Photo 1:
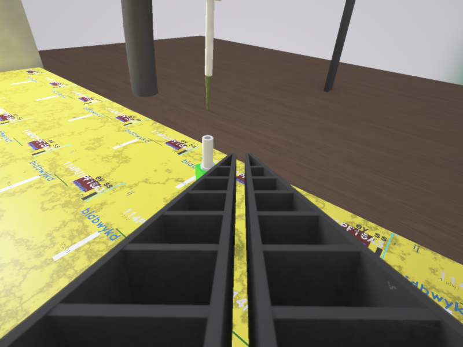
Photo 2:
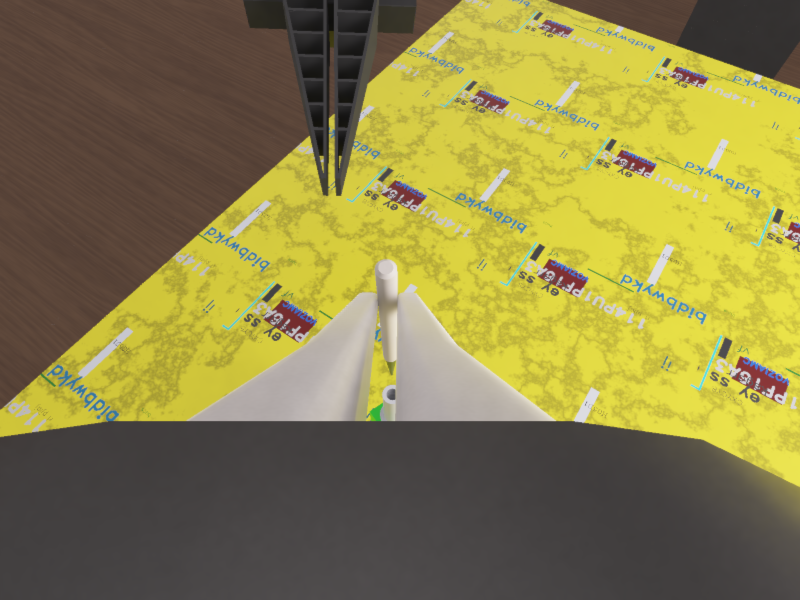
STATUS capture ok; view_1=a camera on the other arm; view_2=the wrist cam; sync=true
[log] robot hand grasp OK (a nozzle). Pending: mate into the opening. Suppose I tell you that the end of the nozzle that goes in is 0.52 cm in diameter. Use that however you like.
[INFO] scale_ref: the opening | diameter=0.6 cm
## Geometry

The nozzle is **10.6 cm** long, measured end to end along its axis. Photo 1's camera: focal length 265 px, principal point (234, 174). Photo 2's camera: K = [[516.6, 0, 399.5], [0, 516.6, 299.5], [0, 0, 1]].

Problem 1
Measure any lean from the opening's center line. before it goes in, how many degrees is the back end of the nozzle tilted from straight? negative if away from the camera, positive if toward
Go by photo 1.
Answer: -8°

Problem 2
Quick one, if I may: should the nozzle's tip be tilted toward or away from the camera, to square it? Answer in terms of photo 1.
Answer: Away

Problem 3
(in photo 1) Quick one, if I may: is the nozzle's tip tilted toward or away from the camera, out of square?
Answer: Toward
